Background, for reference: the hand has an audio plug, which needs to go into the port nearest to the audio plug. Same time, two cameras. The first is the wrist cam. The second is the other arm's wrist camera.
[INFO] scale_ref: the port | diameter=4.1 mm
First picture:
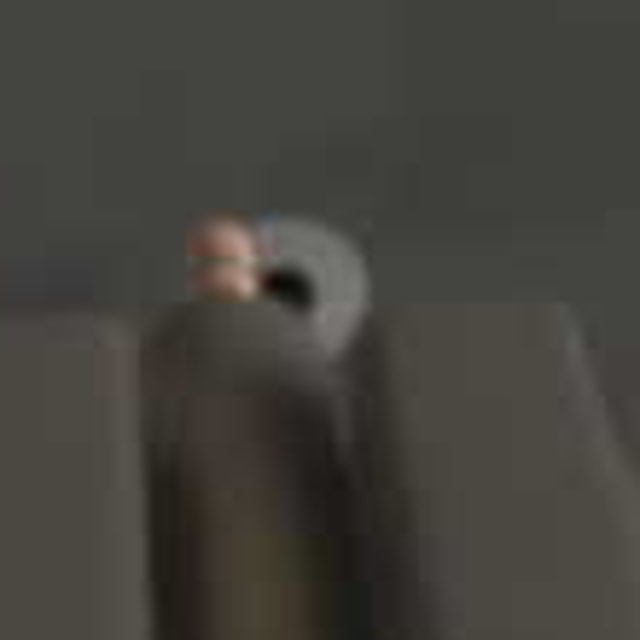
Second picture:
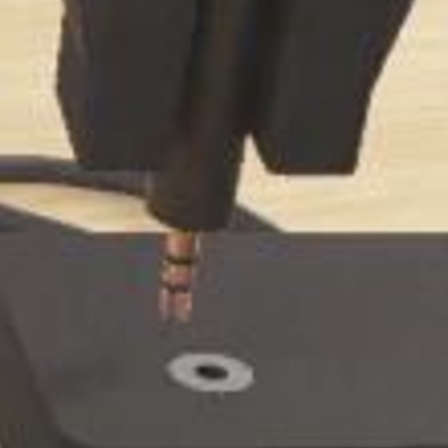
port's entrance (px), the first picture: (282,296)
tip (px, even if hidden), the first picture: (215,243)
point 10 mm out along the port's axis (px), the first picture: (296,372)
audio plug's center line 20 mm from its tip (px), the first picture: (235,441)
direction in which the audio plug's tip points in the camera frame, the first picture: [0.01, -0.56, 0.83]
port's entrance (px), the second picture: (211,372)
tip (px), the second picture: (171,316)
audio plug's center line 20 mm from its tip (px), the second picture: (196,163)
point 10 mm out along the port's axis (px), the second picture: (222,294)
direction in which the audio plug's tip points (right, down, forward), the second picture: [-0.09, 0.81, 0.58]
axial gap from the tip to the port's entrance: 0.45 cm
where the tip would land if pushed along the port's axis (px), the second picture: (167,350)
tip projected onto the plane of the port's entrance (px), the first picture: (211,212)
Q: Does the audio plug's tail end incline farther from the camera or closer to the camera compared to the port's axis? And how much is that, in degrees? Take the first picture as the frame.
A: 6 degrees farther
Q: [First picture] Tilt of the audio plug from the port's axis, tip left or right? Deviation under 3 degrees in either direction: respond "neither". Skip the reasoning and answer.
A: neither
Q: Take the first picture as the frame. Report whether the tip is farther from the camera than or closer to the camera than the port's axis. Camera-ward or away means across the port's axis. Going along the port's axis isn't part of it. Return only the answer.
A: closer
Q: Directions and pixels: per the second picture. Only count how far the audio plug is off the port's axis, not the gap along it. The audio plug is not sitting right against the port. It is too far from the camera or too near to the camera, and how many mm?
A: Too far from the camera, by 4.2 mm.
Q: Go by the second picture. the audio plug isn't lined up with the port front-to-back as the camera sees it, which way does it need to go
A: forward, toward the camera
